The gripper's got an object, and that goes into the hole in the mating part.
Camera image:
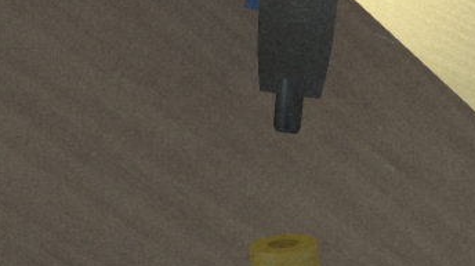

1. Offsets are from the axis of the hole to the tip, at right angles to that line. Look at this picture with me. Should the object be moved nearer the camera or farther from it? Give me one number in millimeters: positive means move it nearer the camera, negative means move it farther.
+8.2 mm

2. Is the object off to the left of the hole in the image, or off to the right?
It's off to the right.

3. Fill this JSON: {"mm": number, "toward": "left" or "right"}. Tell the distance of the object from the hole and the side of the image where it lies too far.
{"mm": 2.3, "toward": "right"}

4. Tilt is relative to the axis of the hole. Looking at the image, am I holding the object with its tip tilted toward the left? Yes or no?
Yes
